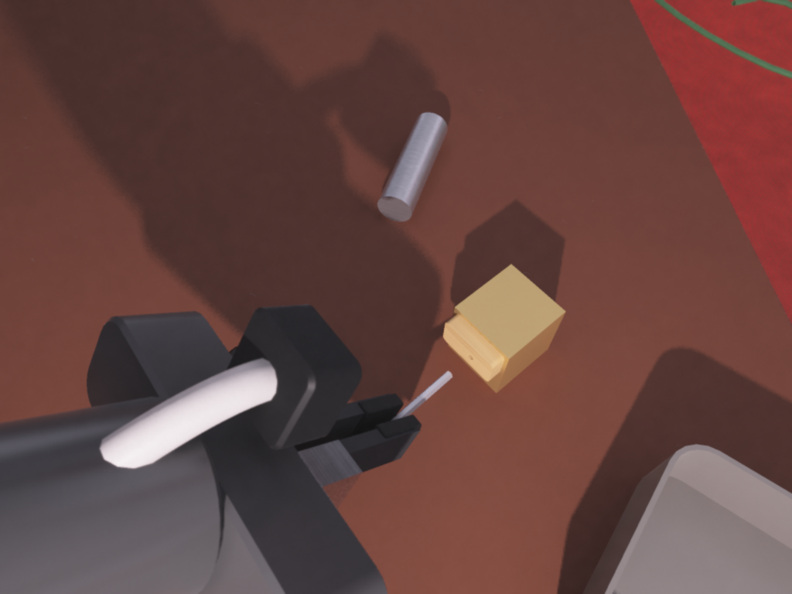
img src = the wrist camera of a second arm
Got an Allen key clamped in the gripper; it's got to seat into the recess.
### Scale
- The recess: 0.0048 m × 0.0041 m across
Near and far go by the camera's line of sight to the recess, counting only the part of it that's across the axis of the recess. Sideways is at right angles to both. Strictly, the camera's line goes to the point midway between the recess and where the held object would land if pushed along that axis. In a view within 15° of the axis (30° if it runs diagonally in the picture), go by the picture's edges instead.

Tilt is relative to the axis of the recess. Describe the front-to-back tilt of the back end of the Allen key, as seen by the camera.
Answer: Leaning toward the camera

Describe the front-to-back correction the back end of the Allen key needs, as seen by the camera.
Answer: Leaning away from the camera

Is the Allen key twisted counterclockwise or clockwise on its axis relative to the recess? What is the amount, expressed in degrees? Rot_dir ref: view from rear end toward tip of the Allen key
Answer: Unclear from this view: somewhere between 33° clockwise and 20° counterclockwise. A closer look or another angle would help.

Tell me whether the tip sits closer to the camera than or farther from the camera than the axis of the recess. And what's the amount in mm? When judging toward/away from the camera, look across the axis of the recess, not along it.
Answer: 2 mm farther

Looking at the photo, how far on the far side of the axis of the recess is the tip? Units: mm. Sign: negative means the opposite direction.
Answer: 2
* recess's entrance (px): (469, 356)
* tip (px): (449, 374)
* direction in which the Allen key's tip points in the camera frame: [0.70, -0.52, 0.49]
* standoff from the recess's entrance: 14 mm
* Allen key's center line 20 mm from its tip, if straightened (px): (421, 397)
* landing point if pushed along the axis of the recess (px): (469, 358)
